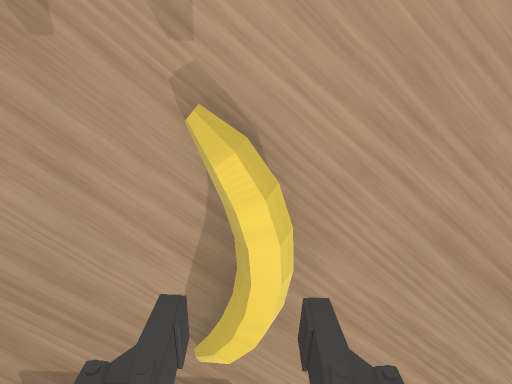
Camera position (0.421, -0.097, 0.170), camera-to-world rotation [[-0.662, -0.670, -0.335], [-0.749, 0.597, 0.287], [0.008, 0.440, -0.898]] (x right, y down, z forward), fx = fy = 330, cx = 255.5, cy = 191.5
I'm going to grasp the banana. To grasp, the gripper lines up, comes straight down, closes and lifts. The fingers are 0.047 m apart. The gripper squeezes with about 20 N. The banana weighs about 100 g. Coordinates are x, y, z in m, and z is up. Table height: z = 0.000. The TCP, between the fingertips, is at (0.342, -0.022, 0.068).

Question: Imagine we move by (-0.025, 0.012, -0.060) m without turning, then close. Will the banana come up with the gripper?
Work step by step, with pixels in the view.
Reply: Open fingertips: (221, 272) and (297, 274)
Their height above the table: 0.009 m
Way in: clear.
The fingers overlap it by 0.020 m from their tips.
Width at the pads: 0.035 m
Once gripped, the pads press on it head-on.
Weight: about 100 g
Center of mass: (248, 266), 0.011 m horizontally from the middle of where it's gripped
The pads can hold that.
Answer: Yes.

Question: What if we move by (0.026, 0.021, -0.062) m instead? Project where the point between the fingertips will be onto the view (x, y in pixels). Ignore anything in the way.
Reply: (190, 227)

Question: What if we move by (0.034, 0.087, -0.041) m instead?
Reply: (93, 304)
